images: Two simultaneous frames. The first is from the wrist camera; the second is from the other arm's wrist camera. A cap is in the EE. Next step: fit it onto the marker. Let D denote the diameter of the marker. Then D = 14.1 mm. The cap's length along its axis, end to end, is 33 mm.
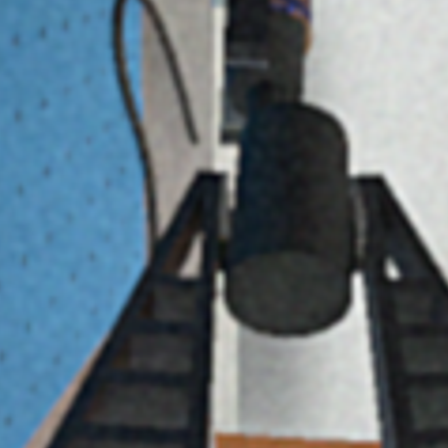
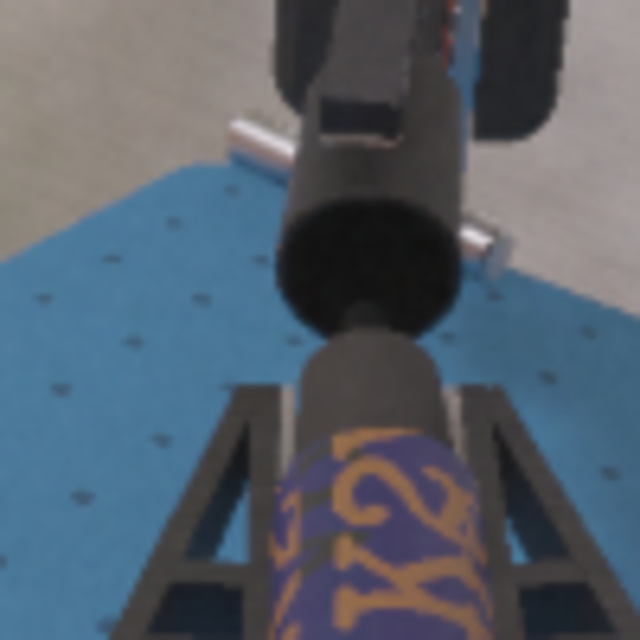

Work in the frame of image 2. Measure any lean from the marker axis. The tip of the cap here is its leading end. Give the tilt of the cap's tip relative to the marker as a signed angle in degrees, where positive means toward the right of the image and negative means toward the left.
-5°

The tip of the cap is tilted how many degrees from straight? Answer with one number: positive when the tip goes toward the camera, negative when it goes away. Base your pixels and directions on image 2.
+2°

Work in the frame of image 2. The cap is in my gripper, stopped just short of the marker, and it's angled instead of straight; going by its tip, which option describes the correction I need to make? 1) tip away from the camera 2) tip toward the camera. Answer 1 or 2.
1

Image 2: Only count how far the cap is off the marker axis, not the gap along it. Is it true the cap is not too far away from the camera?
Yes
